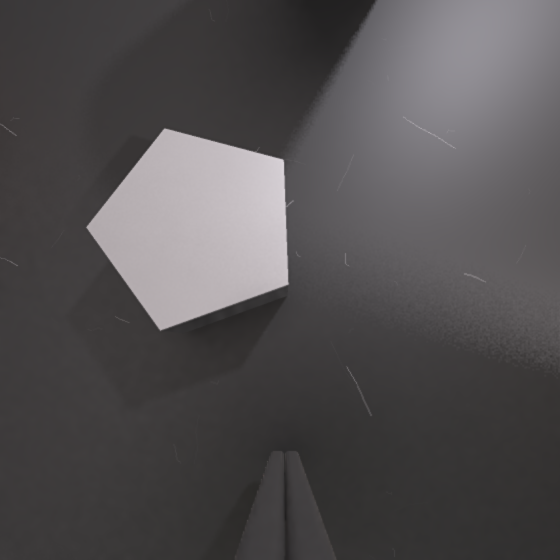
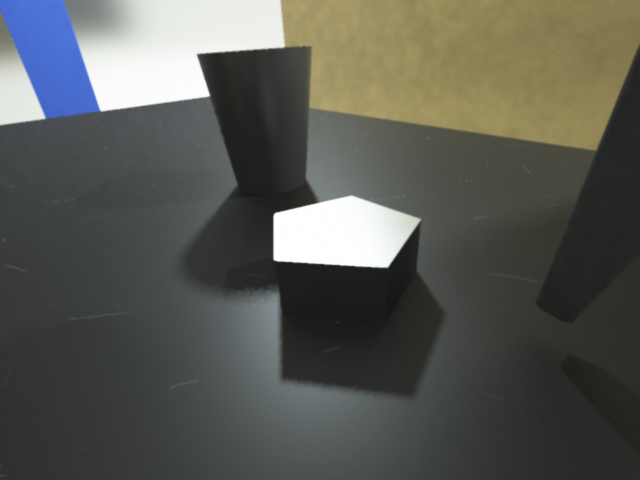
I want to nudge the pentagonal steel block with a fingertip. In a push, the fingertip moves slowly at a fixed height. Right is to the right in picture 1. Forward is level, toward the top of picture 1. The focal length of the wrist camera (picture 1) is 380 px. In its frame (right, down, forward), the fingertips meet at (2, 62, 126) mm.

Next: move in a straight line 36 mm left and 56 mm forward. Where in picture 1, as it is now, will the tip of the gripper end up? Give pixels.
(182, 298)

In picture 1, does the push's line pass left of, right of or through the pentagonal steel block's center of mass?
Left of it

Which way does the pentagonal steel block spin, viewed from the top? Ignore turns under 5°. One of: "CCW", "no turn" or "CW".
CW
